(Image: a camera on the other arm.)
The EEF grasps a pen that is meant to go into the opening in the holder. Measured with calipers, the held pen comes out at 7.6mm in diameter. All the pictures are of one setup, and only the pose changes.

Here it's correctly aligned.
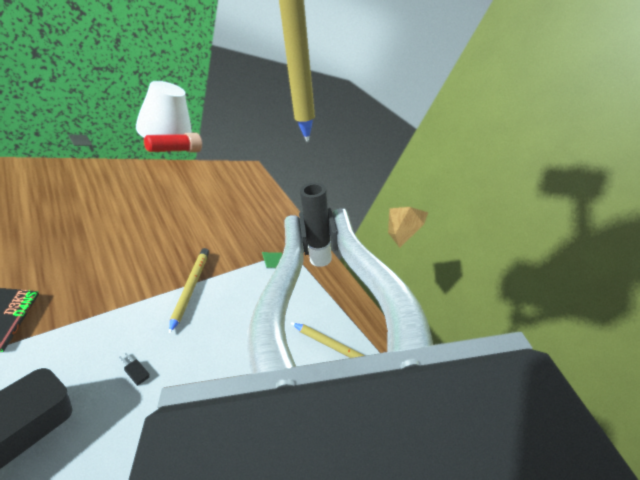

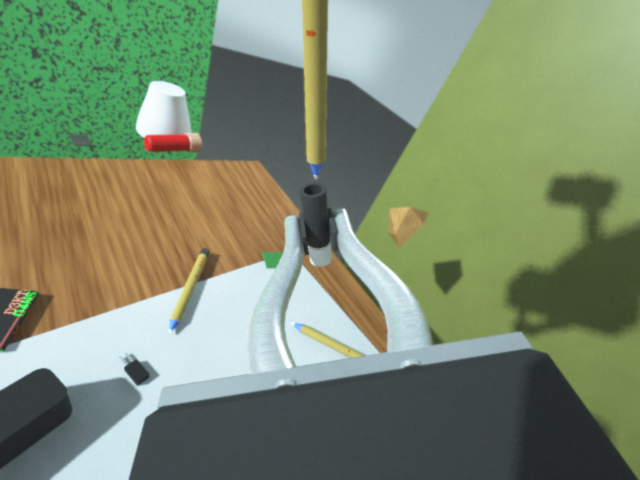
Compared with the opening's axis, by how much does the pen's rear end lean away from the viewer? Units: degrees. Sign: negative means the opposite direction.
-3.2

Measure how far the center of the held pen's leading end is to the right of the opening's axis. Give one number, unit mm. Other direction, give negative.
2.0

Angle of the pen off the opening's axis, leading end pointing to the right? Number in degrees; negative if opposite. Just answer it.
-4.5

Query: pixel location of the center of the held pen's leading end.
[316, 178]

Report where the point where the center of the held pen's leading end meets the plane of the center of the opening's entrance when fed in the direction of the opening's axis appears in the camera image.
[317, 190]

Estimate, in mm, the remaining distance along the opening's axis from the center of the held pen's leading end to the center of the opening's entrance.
6.2 mm

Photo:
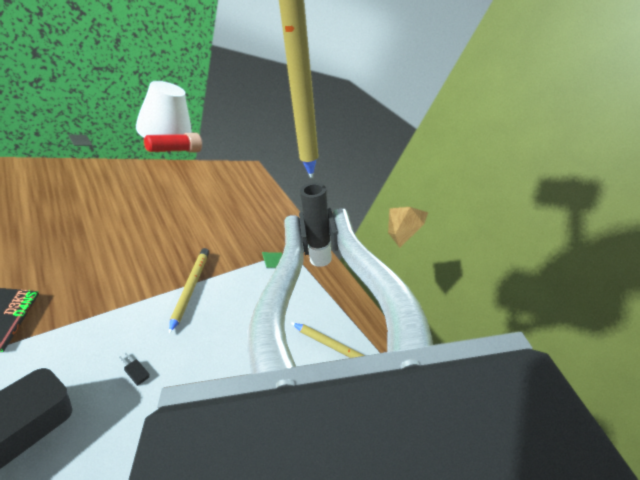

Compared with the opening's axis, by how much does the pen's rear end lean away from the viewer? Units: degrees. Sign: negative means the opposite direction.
-0.2

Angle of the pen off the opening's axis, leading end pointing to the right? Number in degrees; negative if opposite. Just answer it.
-0.1

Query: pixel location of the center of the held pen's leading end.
[311, 177]

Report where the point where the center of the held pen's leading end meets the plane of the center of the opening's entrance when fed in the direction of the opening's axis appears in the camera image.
[312, 191]

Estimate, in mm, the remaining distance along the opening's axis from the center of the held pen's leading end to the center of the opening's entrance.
7.2 mm

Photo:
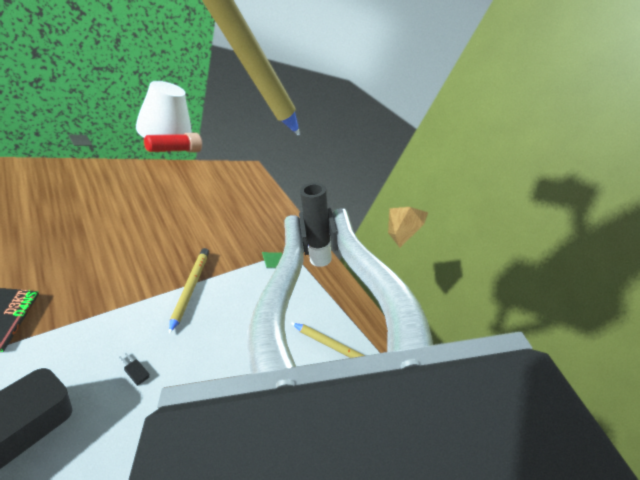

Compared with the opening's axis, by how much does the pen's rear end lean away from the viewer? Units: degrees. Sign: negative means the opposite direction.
-5.9

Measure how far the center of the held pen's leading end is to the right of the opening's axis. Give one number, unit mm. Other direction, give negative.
-3.0

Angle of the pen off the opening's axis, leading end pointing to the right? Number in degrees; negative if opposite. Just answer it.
22.0

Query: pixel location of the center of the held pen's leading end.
[298, 134]

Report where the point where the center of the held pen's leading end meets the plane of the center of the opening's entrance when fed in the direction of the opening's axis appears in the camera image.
[306, 192]

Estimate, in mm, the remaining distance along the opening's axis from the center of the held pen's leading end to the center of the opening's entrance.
26.5 mm

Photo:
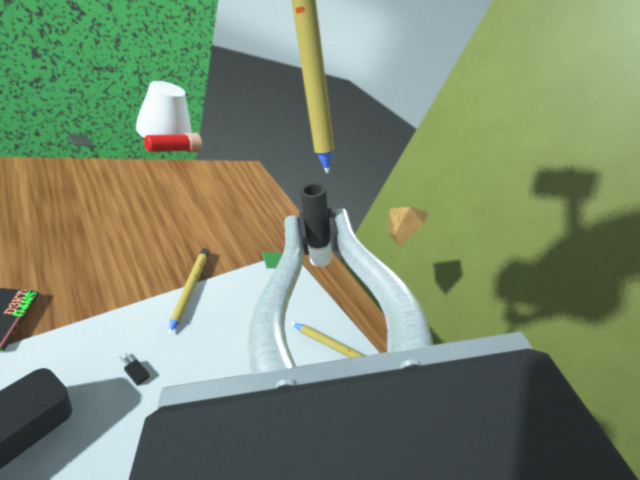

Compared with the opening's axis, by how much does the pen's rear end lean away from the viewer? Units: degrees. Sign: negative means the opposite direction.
10.1

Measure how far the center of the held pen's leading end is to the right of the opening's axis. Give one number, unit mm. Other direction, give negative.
6.8

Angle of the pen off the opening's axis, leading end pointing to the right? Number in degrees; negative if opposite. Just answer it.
3.2

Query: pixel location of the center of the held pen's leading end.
[327, 172]

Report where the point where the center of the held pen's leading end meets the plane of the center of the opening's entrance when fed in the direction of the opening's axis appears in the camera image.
[329, 195]

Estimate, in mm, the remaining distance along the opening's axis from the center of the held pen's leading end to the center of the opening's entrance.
11.3 mm

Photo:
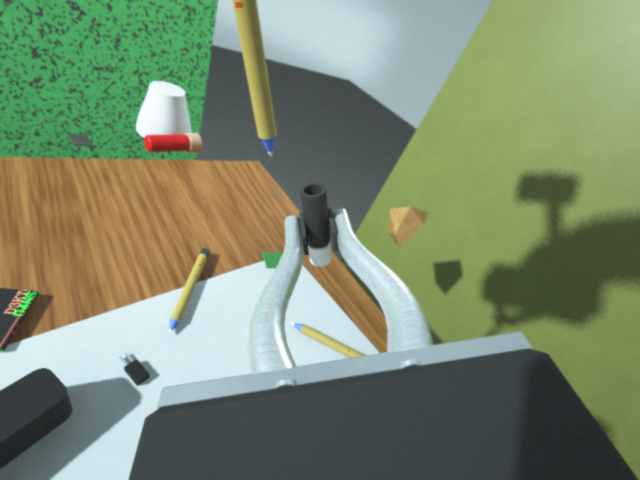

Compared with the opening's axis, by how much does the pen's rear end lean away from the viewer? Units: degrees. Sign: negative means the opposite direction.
-1.3

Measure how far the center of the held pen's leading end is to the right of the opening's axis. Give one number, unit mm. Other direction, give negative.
-15.8

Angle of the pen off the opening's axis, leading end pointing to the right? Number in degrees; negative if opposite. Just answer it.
-1.8

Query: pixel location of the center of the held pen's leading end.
[270, 155]

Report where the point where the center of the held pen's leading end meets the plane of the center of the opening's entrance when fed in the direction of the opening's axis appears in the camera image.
[276, 181]

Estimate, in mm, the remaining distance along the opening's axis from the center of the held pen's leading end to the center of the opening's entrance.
13.4 mm

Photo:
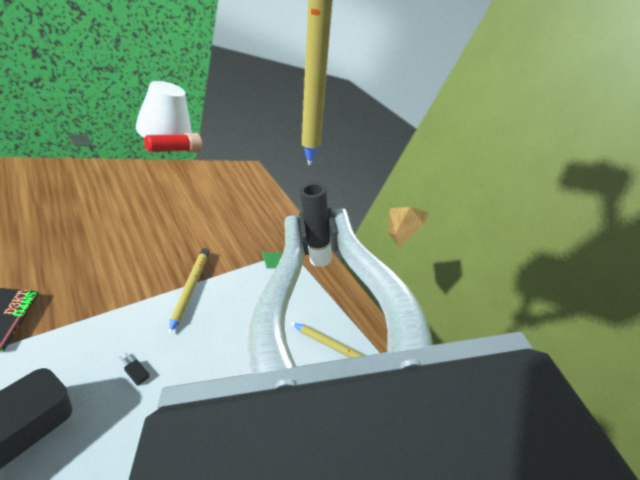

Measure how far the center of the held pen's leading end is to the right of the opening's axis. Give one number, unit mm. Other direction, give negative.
-0.2

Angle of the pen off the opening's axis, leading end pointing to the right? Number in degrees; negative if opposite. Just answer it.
-9.3

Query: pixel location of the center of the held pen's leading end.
[309, 164]

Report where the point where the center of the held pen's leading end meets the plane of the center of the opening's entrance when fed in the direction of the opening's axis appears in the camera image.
[312, 185]

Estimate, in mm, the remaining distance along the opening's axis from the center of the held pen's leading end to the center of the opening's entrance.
10.4 mm

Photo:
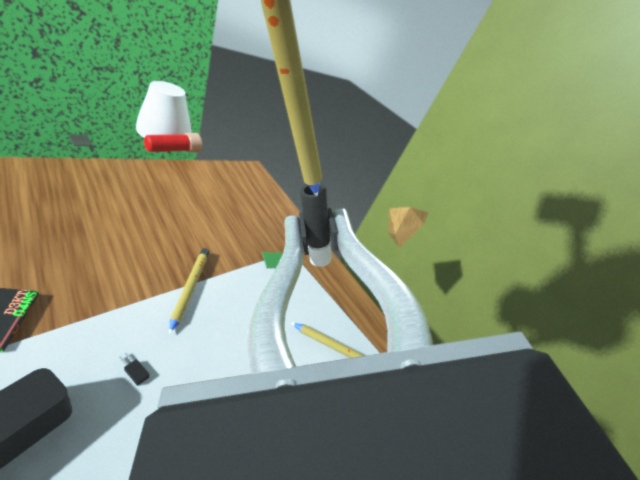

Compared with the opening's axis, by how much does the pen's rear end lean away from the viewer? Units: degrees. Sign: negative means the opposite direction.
-8.9

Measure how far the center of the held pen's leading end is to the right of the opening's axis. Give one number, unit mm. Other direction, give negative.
1.3

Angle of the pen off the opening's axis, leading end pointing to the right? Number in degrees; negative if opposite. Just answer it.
4.3

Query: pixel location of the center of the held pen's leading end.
[316, 195]

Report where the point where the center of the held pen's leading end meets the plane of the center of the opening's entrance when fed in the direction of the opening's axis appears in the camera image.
[316, 195]

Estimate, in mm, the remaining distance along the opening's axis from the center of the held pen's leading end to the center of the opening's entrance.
0.2 mm
